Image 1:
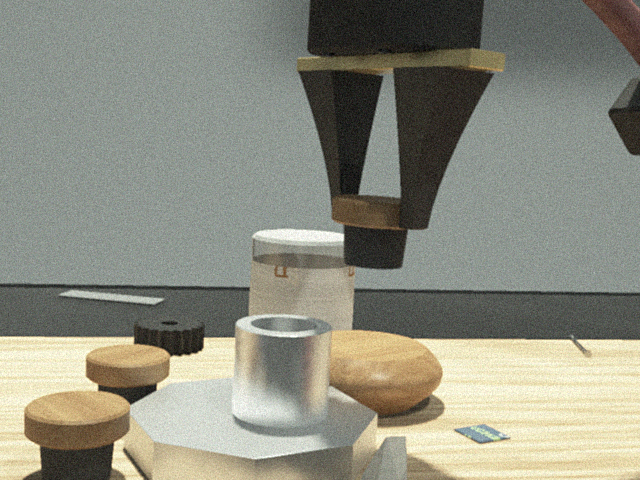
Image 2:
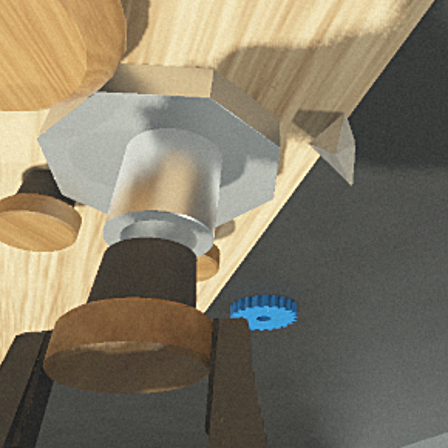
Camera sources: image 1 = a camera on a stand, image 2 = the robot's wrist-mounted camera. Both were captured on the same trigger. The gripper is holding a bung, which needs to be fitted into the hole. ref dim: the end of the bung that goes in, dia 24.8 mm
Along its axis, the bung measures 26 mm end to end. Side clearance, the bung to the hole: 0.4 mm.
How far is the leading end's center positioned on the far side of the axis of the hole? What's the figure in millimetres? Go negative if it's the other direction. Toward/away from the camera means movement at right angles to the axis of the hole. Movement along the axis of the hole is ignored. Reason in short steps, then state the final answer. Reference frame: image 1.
Image 1: leading end at (372,264), hole at (284,324)
Image 2: leading end at (151,259), hole at (159,239)
Let g be the gap along the axis, d the offset away from image 1's camera, and s the offset to the right in image 1
s ≈ 32.8 mm
In image 1 it looks 24.7 mm out along the axis: 0.98 g + 0.22 d - 0.01 s = 24.7
In image 2 it looks -1.0 mm across the axis (right is positive): -0.95 d + 0.31 s = -1.0
Solving: g = 22.9 mm, d = 11.8 mm
So: 11.8
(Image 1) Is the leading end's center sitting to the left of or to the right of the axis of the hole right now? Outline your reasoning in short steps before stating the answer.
Leading end at (372,264), hole at (284,324)
Gap along the axis ≈ 23.0 mm
Pushed straight in, it lands at (369,322)
Its miss has a component of 85.2 px right
Scale that way ≈ 2.6 px/mm
Offset = 85.2 / 2.6 = 32.8 mm
So: right
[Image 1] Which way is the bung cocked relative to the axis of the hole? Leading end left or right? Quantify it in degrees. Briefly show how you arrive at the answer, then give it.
Leading end at (372,264)
20 mm back along its center line: (376,213)
If it were straight, that would be at (376,213)
The difference has a component of 0.7 px right
At about 2.6 px/mm, that's 0.7 / 2.6 = 0.3 mm
Its rear end leans asin(0.3 / 20) = 1° that way, so its leading end points left
So: left, 1°
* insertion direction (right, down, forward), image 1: [-0.05, 0.99, 0.12]
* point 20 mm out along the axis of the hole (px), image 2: (147,300)
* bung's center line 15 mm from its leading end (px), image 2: (139,321)
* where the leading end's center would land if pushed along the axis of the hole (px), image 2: (166,182)
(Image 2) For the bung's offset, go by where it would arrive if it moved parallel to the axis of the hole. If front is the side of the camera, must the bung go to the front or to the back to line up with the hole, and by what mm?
To the back, 34.8 mm.
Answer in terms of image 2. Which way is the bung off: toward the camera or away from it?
Toward the camera, 34.8 mm.
